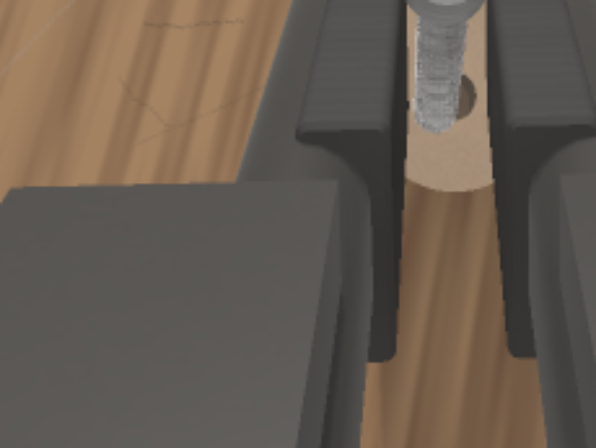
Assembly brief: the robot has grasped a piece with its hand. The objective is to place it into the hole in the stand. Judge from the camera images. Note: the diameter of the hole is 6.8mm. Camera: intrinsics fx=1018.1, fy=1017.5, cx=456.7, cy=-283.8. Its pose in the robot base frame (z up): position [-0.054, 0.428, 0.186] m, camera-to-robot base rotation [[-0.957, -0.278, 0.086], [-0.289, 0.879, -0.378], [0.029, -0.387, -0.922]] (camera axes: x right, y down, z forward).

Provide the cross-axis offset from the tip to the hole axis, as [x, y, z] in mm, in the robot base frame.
[-1.8, -3.2, 0.0]

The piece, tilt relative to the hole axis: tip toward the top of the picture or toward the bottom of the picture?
Down

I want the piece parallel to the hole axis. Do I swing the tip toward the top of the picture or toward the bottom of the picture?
Up

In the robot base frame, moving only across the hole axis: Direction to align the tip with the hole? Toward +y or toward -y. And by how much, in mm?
3.2 mm -y

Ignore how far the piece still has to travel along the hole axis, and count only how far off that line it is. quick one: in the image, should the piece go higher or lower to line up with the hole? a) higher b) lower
a

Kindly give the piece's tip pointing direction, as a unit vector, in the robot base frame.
[-0.08, 0.33, -0.94]

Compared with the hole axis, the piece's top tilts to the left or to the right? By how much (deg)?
1° right

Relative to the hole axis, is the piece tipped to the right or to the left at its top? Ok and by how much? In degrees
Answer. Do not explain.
1° right
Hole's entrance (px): [453, 95]
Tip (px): [435, 112]
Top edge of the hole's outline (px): [453, 71]
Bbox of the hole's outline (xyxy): [429, 71, 476, 120]
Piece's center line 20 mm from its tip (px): [440, 47]
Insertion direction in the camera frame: [-0.03, 0.39, 0.92]
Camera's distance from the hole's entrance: 15.9 cm
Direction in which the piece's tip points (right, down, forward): [-0.05, 0.68, 0.73]

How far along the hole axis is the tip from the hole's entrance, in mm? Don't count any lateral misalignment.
Unclear from nearly end-on: about 0 to 16 mm. A look from the side would help.
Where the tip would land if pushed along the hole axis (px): [434, 114]
